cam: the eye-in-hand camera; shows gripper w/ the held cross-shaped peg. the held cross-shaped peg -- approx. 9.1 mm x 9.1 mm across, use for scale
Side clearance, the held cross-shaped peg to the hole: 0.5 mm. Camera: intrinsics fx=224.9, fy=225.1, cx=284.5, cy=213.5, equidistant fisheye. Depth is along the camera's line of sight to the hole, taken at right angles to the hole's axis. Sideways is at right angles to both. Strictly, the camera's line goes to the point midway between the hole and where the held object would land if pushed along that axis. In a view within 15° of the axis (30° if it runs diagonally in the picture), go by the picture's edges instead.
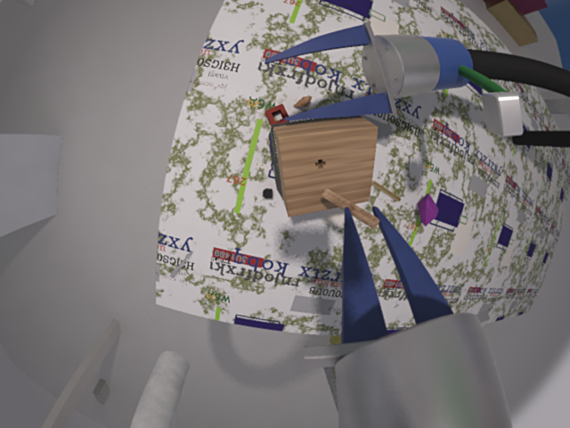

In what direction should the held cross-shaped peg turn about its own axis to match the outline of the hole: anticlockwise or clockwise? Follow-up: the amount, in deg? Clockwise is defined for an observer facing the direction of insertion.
Can't tell exactly from this view: somewhere between 5° clockwise and 24° anticlockwise. A closer look or another angle would help.
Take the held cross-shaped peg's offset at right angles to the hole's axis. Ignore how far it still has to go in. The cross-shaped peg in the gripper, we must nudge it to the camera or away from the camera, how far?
To the camera, 17.6 mm.
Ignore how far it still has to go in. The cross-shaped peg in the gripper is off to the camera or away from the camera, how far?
Away from the camera, 17.6 mm.
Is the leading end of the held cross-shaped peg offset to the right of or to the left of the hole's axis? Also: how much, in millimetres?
Left, 9.8 mm
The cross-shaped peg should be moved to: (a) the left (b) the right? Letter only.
b
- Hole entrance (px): (320, 164)
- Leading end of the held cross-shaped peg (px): (326, 193)
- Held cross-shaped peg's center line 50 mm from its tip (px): (367, 218)
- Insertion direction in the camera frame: [-0.17, -0.63, 0.76]
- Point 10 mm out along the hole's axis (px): (323, 169)
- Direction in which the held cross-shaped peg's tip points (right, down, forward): [-0.53, -0.45, 0.72]
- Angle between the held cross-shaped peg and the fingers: 33°
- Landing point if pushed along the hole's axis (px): (319, 182)
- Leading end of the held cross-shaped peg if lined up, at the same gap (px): (327, 174)
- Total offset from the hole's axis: 20.2 mm
